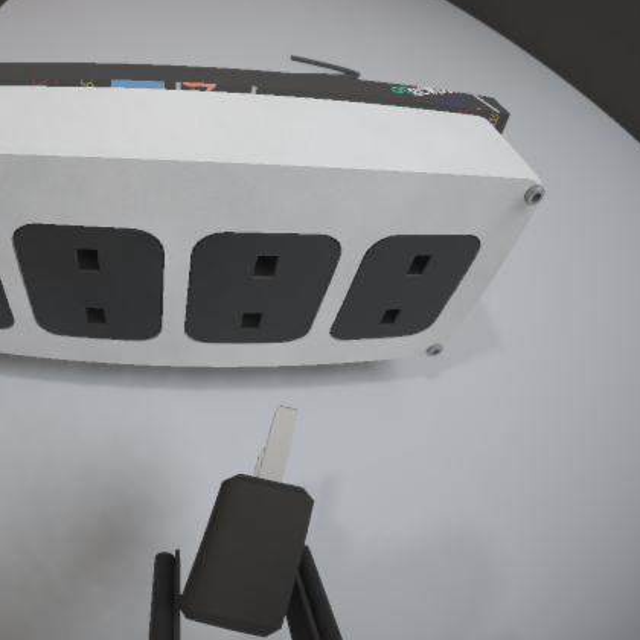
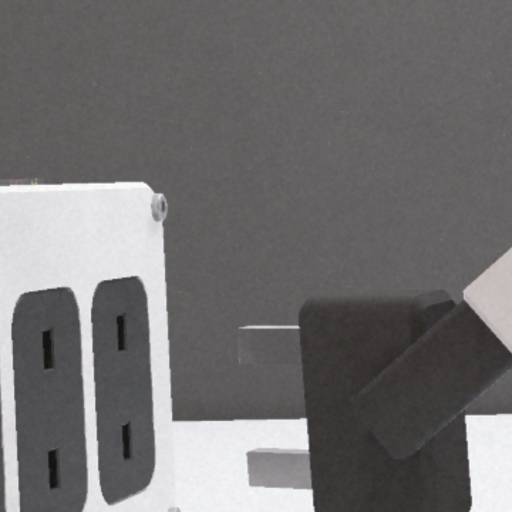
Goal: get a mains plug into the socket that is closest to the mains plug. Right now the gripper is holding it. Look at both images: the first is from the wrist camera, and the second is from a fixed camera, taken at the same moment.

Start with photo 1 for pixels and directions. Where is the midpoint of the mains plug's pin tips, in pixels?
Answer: [276, 435]
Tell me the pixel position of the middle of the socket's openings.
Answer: [258, 296]
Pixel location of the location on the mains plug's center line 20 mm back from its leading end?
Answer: [251, 525]
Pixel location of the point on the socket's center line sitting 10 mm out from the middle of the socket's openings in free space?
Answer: [262, 329]
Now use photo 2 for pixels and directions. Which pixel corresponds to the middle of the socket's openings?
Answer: [51, 409]
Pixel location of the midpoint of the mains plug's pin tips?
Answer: [247, 405]
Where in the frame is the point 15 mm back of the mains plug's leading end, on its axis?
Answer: [317, 407]
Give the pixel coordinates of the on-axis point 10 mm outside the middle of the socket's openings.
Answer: [102, 408]
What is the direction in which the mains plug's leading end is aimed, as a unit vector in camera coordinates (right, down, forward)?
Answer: [-0.80, 0.06, 0.59]
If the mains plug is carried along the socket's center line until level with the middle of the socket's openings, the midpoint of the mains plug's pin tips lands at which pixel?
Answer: [51, 409]
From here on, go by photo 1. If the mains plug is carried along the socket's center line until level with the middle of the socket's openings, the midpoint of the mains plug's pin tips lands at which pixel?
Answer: [258, 296]
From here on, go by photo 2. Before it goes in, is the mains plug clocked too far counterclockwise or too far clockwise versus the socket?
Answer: counterclockwise
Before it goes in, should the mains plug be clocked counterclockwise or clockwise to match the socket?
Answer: clockwise
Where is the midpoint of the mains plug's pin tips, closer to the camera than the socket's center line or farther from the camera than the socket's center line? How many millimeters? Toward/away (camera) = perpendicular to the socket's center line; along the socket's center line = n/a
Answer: 0 mm
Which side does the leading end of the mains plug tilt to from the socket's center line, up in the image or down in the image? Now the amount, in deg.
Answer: 2.0 degrees up
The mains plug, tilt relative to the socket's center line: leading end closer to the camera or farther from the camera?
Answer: Farther
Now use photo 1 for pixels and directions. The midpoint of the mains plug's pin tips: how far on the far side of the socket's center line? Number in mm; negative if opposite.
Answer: 0
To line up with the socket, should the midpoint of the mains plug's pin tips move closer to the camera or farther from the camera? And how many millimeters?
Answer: 0 mm
